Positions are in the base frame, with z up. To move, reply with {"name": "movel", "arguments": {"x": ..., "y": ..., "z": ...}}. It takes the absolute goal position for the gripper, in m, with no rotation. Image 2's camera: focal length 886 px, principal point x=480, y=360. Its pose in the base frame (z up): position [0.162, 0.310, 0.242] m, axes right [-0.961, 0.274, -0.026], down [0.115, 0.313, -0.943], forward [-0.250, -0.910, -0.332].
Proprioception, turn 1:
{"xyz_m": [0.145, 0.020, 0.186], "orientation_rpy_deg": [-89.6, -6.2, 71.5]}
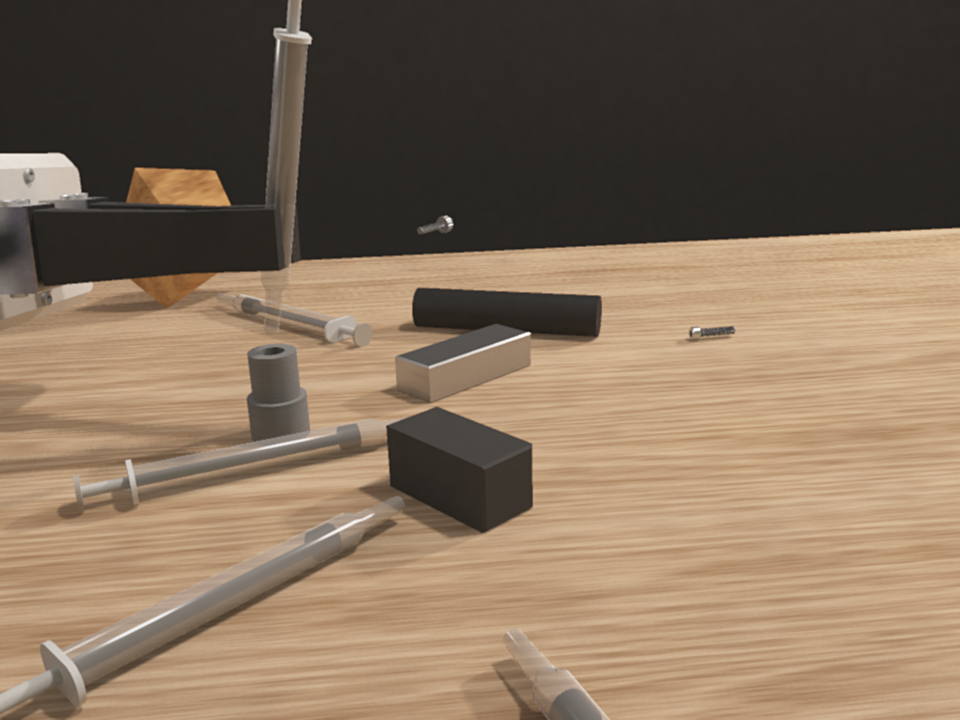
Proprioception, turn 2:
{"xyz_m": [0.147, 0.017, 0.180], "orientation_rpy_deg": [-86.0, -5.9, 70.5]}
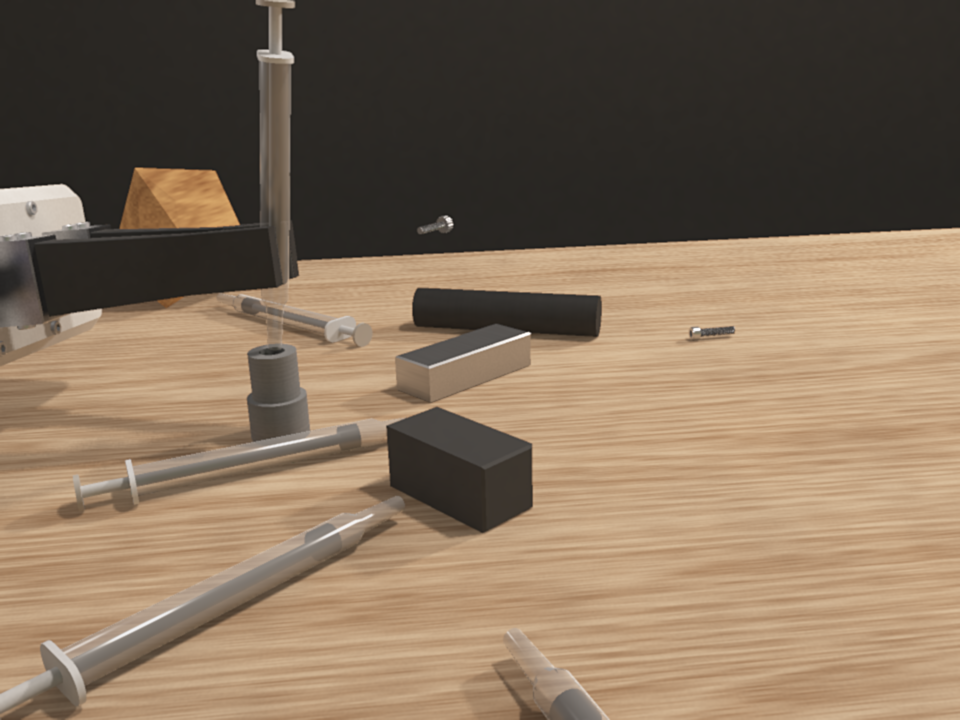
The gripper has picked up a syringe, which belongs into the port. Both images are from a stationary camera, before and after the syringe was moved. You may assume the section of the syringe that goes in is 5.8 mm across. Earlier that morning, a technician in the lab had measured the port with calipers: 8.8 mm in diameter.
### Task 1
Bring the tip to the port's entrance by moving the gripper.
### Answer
{"name": "movel", "arguments": {"x": 0.148, "y": 0.018, "z": 0.179}}
